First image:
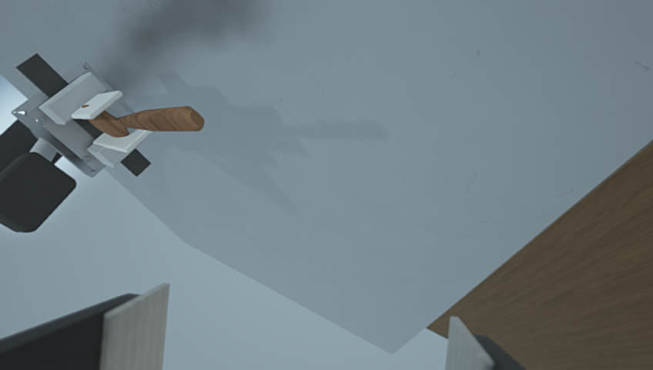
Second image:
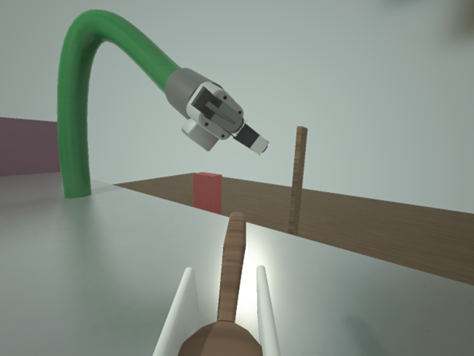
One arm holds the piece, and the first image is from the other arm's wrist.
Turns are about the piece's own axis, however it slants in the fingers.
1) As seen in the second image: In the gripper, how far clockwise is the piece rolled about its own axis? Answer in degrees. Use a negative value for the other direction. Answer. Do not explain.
5

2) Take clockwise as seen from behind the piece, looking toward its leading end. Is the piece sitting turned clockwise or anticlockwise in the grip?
clockwise
